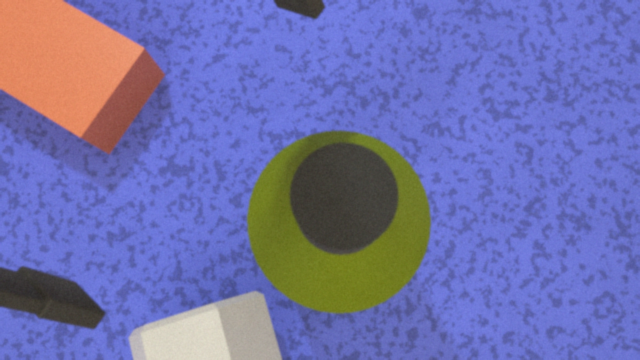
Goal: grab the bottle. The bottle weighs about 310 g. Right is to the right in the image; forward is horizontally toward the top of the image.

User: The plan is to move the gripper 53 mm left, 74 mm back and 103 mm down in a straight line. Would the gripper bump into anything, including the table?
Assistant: No.
